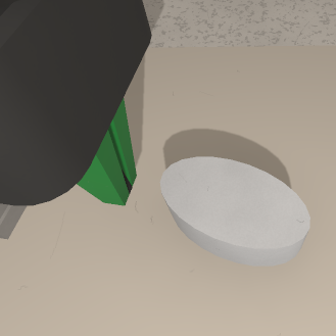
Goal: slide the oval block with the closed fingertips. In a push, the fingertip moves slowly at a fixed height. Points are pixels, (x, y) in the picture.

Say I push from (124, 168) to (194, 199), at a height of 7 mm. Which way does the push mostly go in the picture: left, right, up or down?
right

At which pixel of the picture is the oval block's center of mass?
(233, 211)

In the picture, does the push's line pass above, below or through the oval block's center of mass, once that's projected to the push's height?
Through it

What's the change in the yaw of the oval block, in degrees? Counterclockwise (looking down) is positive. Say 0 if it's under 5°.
0
